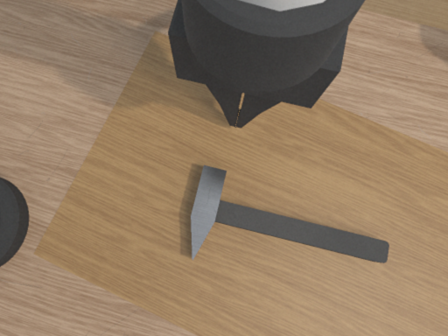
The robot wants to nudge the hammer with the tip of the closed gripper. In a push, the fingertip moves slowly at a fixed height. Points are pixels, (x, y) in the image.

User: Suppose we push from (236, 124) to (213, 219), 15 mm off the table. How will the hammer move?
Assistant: It slides along with almost no turn.
